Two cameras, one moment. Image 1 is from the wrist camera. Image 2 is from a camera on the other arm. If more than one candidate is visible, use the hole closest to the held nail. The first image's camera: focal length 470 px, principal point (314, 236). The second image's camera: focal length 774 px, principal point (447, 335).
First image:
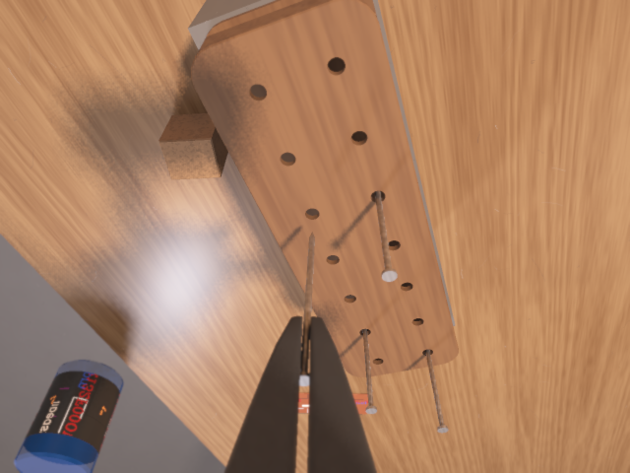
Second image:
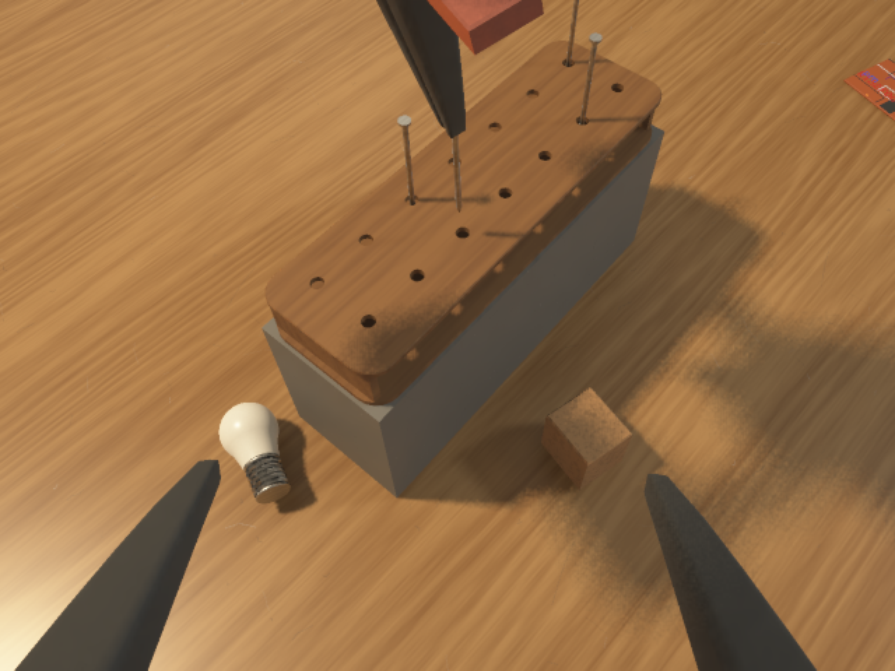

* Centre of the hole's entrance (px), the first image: (312, 214)
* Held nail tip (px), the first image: (312, 232)
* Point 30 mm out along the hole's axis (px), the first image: (310, 280)
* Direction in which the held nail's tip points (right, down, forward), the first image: [0.03, -0.63, 0.77]
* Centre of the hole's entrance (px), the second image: (462, 232)
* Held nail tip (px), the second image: (459, 212)
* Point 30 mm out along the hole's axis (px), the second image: (461, 167)
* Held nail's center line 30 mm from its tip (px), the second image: (455, 144)
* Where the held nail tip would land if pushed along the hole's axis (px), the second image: (459, 233)
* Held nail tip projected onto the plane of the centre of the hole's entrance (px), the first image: (313, 211)

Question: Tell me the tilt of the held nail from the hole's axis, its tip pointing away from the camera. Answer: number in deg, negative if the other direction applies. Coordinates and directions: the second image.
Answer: 2

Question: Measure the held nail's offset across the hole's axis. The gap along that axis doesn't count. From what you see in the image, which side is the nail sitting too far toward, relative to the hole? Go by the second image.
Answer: The left

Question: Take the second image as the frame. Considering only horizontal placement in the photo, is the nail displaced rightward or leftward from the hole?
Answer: It's displaced leftward.
